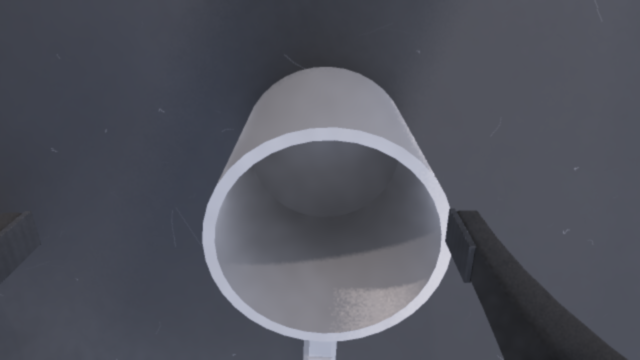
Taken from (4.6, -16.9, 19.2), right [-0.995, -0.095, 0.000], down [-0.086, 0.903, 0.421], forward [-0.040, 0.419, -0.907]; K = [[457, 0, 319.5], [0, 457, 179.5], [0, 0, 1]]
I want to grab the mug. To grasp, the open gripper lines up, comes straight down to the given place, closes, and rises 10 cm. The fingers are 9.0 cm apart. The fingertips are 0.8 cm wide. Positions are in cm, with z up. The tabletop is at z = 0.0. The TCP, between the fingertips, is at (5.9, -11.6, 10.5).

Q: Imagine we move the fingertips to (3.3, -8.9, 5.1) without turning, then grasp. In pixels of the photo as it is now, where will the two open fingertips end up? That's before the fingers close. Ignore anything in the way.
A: (207, 221) and (461, 220)

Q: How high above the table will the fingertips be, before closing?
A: 5.1 cm

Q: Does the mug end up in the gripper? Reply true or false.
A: true

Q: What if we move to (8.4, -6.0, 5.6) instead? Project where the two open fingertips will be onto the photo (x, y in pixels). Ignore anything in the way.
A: (66, 283) and (311, 282)

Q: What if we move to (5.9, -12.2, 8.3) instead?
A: (82, 163) and (428, 162)

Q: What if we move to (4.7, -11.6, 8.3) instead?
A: (127, 186) and (465, 184)

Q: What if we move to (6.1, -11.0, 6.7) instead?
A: (103, 179) and (401, 177)

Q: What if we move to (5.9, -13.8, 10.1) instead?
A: (31, 123) and (464, 121)

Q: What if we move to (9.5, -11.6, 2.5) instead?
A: (57, 108) and (296, 107)
